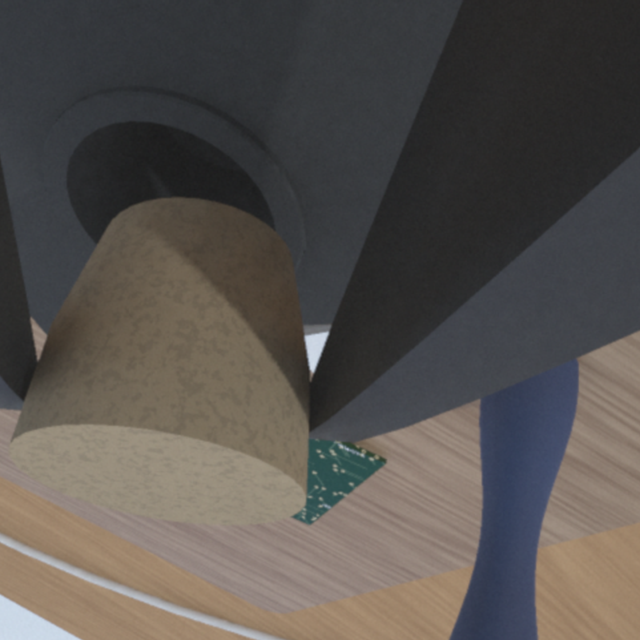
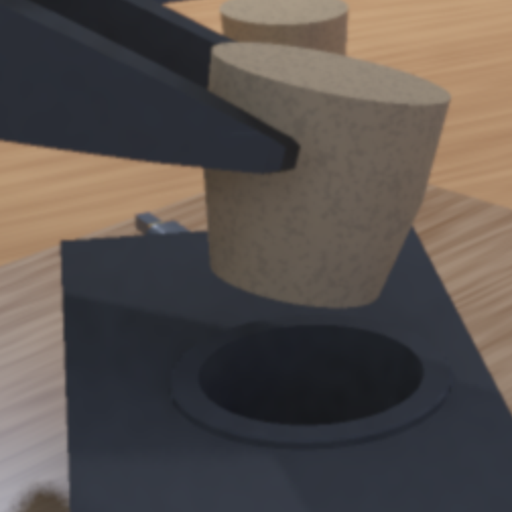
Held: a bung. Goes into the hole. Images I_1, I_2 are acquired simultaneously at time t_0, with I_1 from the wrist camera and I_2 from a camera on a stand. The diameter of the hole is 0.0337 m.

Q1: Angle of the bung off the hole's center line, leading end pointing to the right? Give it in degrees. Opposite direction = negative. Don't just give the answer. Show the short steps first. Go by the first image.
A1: Leading end at (198, 259)
30 mm back along its center line: (159, 467)
If it were straight, that would be at (111, 441)
The difference has a component of 56.1 px to the right
At about 8.47 px/mm, that's 56.1 / 8.47 = 6.6 mm
Its rear end leans asin(6.6 / 30) = 13° that way, so its leading end points to the left
Answer: -13

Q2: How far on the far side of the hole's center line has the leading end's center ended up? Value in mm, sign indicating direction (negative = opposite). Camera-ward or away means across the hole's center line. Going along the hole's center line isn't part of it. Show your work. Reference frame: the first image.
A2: The first image: leading end at (198, 259), hole at (168, 217)
The second image: leading end at (295, 278), hole at (311, 372)
Let g be the gap along the axis, d the offset away from the first image's camera, and s the offset to the right in the first image
s ≈ 6.4 mm
In the first image it looks 3.0 mm out along the axis: 0.75 g + 0.66 d - 0.02 s = 3.0
In the second image it looks 14.3 mm out along the axis: 0.89 g - 0.28 d + 0.35 s = 14.3
Solving: g = 11.1 mm, d = -7.9 mm
Answer: -7.9

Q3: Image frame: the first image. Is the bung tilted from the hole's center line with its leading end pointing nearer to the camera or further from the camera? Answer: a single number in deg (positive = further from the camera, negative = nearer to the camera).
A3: -5
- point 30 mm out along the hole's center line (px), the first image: (87, 372)
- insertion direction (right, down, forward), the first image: [0.33, -0.79, 0.51]
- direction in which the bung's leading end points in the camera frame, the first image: [0.15, -0.90, 0.40]
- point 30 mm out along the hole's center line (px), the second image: (305, 183)
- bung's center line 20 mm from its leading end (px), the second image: (318, 151)
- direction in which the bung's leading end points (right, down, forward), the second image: [-0.21, 0.93, 0.31]
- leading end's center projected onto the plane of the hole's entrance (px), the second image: (297, 344)
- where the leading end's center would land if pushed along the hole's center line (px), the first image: (223, 204)

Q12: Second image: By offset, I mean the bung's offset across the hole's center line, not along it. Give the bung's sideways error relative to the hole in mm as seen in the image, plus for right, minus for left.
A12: -2.0 mm

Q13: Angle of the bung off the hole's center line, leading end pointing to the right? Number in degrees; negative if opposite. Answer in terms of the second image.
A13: -12
